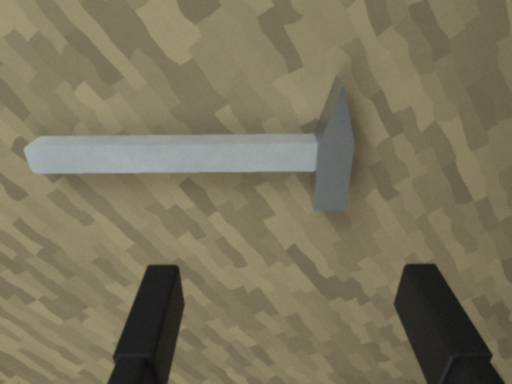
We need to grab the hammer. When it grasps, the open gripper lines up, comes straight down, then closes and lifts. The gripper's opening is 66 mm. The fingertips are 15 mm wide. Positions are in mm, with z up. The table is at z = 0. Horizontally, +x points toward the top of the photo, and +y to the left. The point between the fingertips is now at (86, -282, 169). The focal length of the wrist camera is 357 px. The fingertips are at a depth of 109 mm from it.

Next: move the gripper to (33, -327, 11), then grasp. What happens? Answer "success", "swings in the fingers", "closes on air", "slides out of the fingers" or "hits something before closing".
success

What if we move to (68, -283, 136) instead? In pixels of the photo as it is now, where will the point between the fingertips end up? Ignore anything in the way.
(282, 257)

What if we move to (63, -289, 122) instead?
(294, 245)
